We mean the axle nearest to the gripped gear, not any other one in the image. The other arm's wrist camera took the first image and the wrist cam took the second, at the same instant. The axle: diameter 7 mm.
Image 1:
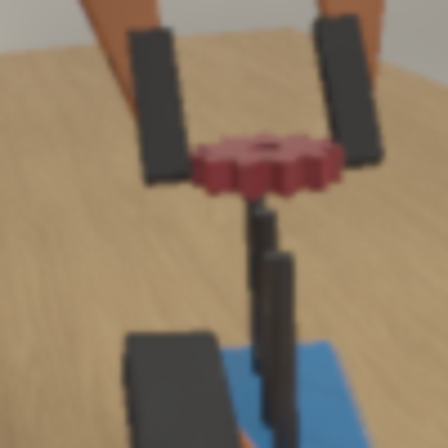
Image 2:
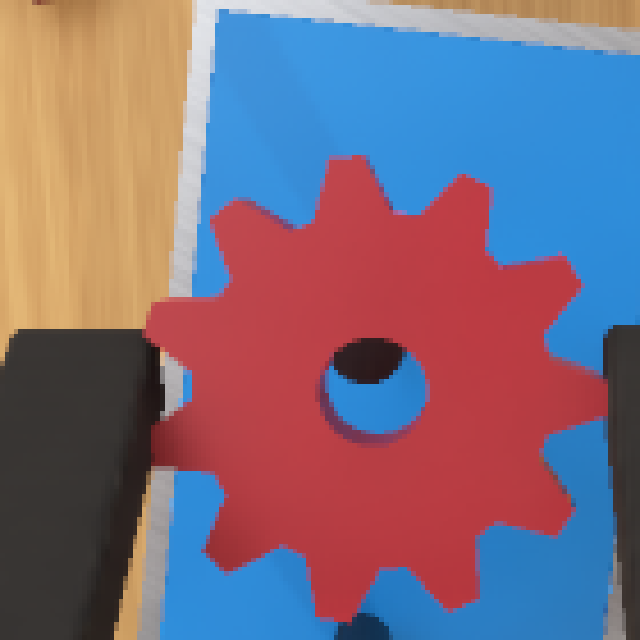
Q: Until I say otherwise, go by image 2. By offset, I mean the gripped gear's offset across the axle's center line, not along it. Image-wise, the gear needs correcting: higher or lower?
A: Higher

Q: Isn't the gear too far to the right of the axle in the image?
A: Yes
